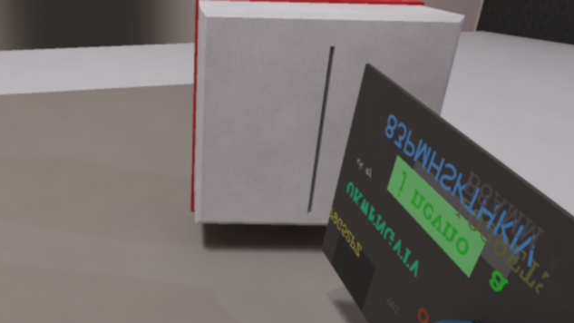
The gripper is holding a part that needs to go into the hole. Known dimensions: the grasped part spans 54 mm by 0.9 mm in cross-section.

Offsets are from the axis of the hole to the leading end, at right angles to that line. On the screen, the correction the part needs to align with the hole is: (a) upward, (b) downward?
(b) downward

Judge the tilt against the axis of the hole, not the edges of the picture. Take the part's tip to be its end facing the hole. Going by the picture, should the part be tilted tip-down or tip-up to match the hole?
tip-down

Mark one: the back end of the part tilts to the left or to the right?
right

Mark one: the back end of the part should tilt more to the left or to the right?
left

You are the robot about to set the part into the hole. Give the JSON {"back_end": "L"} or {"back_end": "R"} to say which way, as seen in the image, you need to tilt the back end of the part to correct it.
{"back_end": "L"}

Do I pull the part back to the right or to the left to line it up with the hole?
right

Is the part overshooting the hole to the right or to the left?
left

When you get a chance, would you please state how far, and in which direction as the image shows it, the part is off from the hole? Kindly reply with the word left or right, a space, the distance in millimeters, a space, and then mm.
left 2.1 mm
